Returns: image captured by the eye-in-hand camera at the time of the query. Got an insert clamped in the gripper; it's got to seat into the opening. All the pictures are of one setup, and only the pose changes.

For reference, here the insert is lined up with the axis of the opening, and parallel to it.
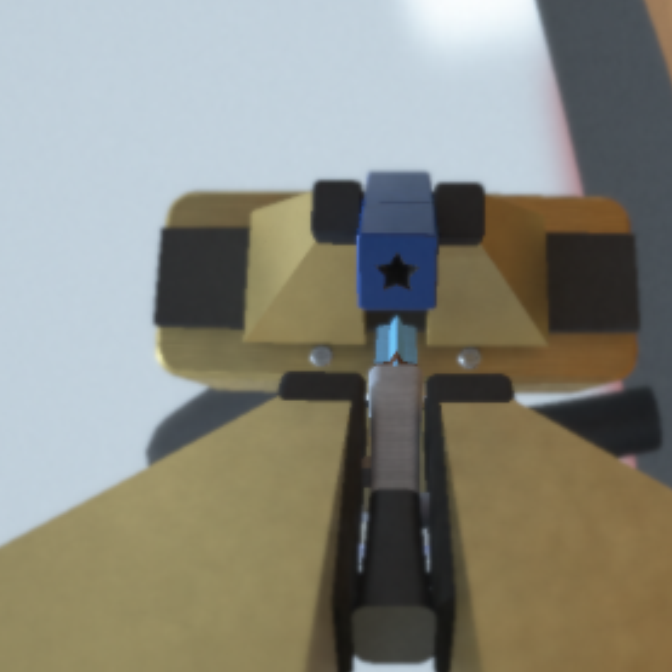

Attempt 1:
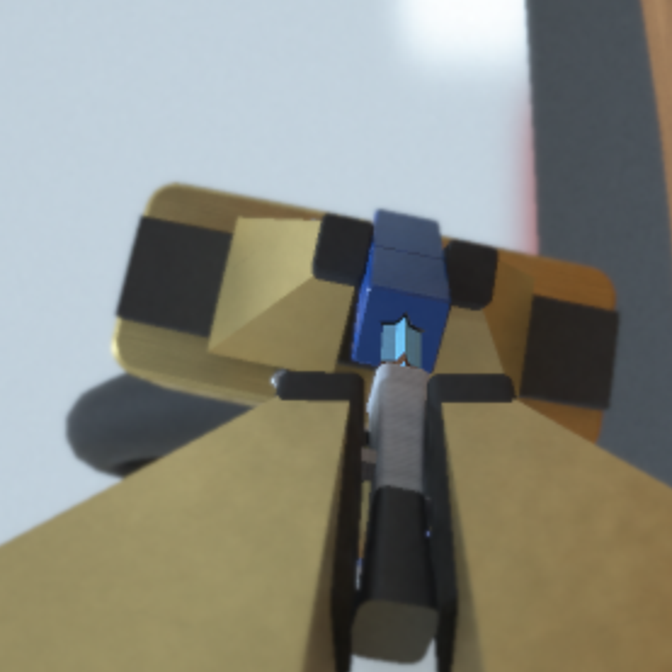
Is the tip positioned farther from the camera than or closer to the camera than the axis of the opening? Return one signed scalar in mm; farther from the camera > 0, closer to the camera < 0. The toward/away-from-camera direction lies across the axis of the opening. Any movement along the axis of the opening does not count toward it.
-4.7
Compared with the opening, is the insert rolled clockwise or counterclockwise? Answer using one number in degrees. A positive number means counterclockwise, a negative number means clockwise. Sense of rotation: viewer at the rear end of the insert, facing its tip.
-1
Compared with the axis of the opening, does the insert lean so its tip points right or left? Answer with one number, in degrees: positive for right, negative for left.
1
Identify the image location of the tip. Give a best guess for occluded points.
(400, 333)
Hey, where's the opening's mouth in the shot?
(401, 332)

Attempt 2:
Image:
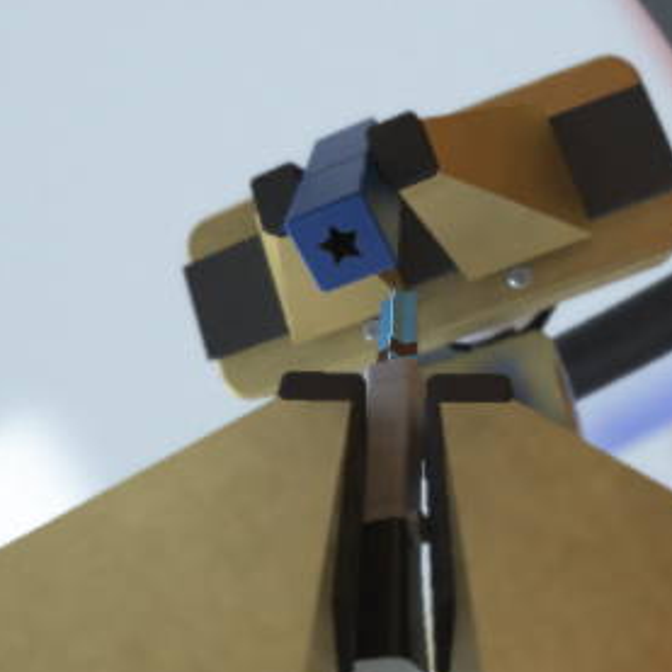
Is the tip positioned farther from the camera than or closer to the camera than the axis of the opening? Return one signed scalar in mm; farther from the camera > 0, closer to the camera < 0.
0.5
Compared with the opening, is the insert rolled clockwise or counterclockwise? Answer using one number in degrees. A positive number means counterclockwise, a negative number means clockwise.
-2
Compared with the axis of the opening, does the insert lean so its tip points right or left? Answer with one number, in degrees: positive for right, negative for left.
0
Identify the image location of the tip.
(401, 301)
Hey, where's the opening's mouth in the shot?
(341, 245)

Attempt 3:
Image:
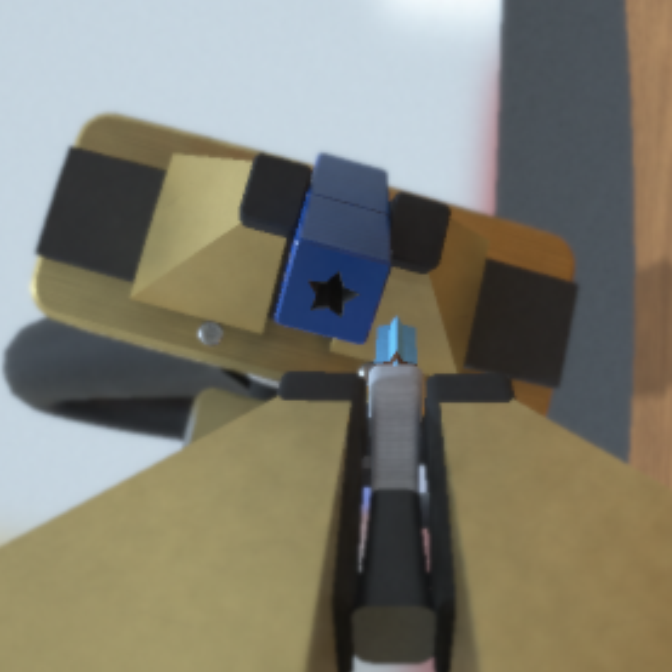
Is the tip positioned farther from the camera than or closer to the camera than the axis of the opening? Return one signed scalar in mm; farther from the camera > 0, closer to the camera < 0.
4.6
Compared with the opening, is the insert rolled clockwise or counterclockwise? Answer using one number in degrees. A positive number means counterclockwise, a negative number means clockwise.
17
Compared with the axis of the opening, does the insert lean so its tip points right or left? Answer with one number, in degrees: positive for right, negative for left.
2
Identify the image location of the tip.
(396, 332)
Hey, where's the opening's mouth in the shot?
(331, 295)
